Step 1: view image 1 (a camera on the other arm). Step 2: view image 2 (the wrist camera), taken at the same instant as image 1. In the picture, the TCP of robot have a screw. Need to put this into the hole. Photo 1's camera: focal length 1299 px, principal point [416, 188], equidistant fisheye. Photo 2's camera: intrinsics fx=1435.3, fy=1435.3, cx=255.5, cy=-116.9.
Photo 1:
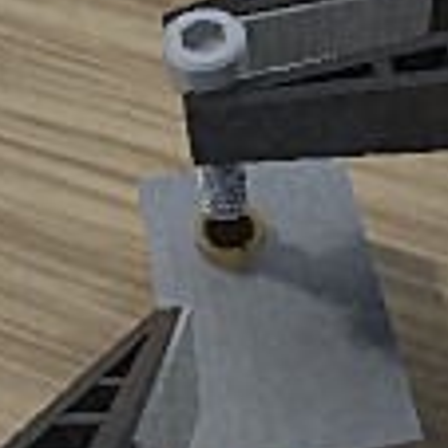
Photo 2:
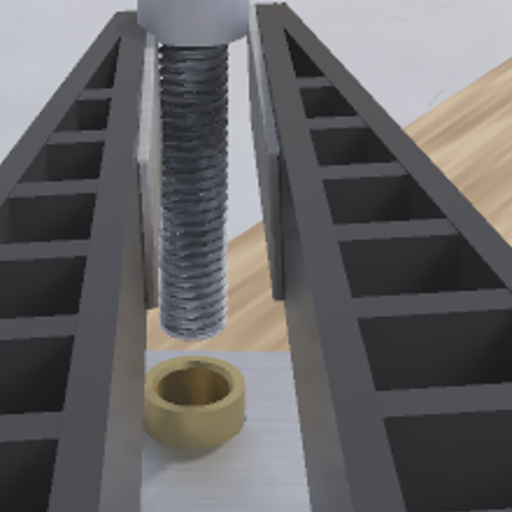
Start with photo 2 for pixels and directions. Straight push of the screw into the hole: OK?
Yes. It's lined up and straight, so slide it straight in.
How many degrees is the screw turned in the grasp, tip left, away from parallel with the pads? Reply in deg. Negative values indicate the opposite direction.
+3
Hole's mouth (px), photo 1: [229, 227]
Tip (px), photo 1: [225, 203]
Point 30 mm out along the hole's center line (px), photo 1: [215, 119]
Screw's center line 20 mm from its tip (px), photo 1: [215, 130]
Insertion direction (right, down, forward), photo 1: [-0.05, 0.59, 0.81]
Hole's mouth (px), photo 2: [193, 383]
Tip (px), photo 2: [193, 324]
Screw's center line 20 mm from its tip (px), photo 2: [193, 162]
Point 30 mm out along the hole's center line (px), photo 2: [192, 141]
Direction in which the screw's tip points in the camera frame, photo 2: [-0.01, 0.98, 0.21]
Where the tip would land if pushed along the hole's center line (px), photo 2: [193, 382]
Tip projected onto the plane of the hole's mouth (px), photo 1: [228, 227]
